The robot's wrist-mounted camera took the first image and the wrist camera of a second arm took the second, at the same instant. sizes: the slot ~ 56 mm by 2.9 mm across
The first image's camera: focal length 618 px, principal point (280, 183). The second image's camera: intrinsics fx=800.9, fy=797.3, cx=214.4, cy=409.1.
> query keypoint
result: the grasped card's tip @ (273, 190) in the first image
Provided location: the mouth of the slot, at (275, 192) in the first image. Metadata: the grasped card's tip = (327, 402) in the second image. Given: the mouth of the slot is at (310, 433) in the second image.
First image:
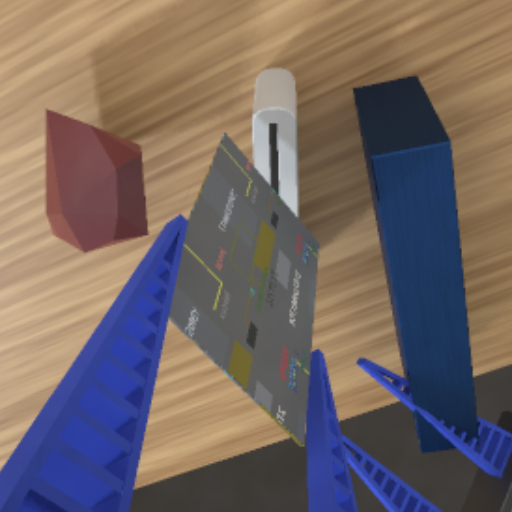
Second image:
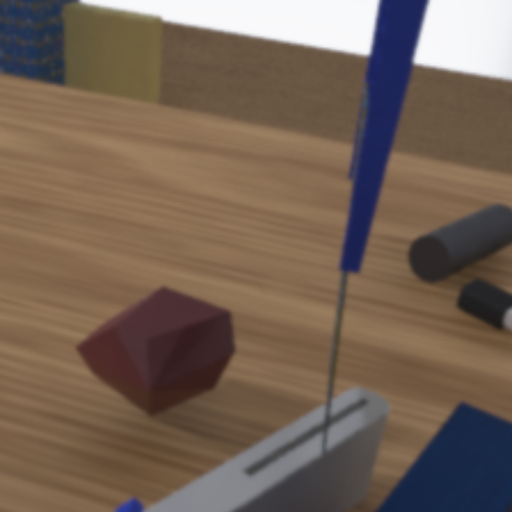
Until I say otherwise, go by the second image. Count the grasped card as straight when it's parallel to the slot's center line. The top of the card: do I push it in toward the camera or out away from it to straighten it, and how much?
In toward the camera, 4.1 degrees
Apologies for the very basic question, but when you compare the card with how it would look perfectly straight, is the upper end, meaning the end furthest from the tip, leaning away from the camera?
Yes
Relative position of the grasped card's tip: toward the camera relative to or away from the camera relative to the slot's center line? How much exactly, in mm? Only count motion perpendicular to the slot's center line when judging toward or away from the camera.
6 mm away
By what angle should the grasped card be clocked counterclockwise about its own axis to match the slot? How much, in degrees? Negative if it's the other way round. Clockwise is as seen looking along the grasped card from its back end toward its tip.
-36.0
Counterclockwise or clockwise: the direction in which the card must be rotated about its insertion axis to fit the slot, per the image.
clockwise
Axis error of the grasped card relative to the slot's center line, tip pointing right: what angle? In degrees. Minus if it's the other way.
+3.9
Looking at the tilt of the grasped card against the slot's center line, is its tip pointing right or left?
Right
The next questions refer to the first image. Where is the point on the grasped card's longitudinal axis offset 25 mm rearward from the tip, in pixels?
(264, 230)
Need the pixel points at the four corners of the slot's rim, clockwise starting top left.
(268, 123), (277, 123), (281, 253), (273, 253)
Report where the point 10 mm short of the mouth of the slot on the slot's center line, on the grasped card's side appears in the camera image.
(275, 207)
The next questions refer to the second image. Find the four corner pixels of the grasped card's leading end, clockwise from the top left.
(330, 361), (332, 362), (324, 451), (321, 451)
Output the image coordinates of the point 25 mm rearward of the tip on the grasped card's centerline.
(337, 328)
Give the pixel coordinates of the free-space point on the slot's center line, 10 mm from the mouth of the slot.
(315, 407)
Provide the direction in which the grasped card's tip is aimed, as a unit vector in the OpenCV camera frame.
[-0.03, 0.84, 0.54]
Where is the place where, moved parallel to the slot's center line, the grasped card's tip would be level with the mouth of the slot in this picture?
(323, 425)
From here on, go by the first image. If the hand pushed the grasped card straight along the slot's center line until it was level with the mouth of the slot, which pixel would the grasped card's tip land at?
(273, 178)
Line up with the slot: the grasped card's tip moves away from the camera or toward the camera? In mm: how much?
6 mm away
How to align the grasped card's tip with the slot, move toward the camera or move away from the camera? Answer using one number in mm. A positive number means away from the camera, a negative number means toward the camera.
+6
